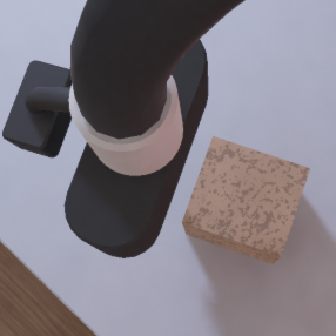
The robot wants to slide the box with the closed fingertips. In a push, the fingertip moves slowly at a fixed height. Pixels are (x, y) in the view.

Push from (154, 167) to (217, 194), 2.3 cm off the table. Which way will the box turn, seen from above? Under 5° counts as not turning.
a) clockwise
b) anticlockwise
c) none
c
